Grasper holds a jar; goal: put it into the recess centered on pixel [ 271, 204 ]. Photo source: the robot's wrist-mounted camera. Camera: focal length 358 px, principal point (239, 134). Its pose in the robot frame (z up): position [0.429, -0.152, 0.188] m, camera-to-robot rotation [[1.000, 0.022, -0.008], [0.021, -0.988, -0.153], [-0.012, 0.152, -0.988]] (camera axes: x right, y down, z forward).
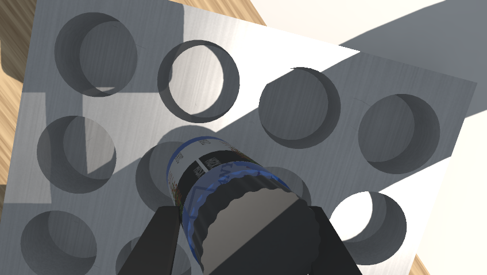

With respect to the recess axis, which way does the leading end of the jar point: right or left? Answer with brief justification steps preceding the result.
Leading end at (204, 172)
50 mm back along its center line: (237, 215)
If it were straight, that would be at (185, 216)
The difference has a component of 51.5 px right
At about 3.32 px/mm, that's 51.5 / 3.32 = 15.5 mm
Its rear end leans asin(15.5 / 50) = 18° that way, so its leading end points left
Final answer: left

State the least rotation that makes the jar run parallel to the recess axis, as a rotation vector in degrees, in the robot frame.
[-1, -18, 0]

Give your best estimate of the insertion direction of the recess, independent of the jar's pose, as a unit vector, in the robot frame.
[0.00, 0.00, -1.00]

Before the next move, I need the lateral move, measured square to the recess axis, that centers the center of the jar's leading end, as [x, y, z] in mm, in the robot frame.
[30.8, -17.4, 0.0]

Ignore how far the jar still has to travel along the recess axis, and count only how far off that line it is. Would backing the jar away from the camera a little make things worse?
No

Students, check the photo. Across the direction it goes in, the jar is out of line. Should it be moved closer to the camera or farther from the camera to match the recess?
Farther

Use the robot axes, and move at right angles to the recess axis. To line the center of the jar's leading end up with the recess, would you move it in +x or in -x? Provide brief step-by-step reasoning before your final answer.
Move right ≈ 31.2 mm, along [1.00, -0.02, 0.00]
Move away from the camera ≈ 16.7 mm, along [-0.02, -1.00, 0.00]
x: 31.2 × 1.0 + 16.7 × -0.02 = 30.9 mm
Final answer: +x

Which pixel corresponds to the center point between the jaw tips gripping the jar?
(239, 211)

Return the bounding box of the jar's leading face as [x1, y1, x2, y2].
[170, 140, 235, 204]

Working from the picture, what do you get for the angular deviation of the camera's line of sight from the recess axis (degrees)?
20

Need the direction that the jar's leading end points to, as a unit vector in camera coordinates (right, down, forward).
[-0.30, -0.16, 0.94]

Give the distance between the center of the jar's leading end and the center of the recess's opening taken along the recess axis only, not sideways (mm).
9.7

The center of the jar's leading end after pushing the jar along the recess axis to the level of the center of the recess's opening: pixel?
(206, 167)
